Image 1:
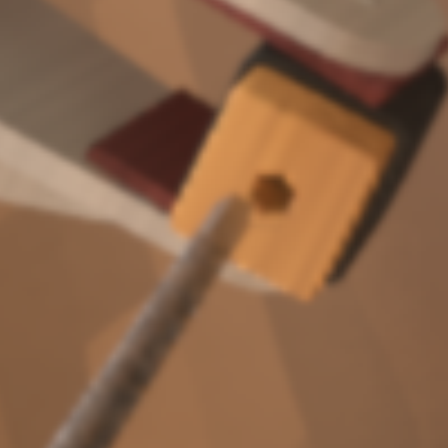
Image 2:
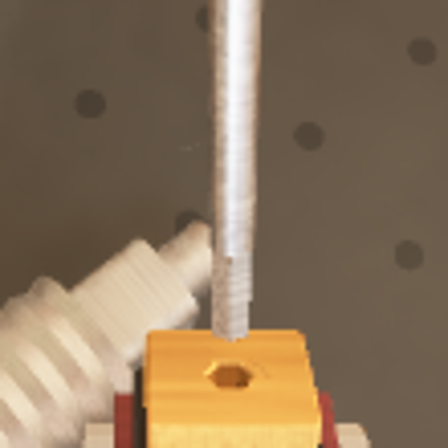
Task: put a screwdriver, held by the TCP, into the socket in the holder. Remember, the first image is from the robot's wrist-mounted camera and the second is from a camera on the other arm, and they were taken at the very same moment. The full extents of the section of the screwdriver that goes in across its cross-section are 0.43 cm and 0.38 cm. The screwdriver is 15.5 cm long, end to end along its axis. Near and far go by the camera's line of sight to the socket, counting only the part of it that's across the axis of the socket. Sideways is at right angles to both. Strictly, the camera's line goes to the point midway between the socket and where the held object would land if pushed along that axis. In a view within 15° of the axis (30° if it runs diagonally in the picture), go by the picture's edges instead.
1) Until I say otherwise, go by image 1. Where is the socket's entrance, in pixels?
(272,195)
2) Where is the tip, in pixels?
(234,211)
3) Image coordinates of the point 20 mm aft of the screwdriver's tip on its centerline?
(177,299)
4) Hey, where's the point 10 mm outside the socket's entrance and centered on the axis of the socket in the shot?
(239,236)
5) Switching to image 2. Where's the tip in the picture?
(230,331)
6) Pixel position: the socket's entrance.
(229,374)
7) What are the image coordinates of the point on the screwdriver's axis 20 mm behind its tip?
(233,145)
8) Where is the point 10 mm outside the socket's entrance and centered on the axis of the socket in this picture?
(237,300)
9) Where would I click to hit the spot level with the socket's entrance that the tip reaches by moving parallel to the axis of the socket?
(225,385)
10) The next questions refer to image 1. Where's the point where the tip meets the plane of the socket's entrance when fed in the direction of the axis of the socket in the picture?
(259,181)
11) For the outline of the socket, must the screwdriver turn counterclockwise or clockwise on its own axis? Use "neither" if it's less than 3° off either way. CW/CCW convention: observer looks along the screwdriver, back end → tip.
Clockwise
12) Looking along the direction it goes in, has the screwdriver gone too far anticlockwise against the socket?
Yes
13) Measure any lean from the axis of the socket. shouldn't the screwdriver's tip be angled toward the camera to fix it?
yes
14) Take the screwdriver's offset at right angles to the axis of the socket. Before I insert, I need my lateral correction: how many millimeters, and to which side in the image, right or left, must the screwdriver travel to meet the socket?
2.1 mm, right
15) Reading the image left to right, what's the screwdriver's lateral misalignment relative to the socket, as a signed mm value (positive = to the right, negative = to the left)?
-2.1 mm
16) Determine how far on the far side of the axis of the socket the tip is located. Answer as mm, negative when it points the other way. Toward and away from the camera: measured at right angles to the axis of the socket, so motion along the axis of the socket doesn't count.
-0.2
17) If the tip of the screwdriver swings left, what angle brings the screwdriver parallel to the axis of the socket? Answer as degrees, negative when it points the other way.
-3
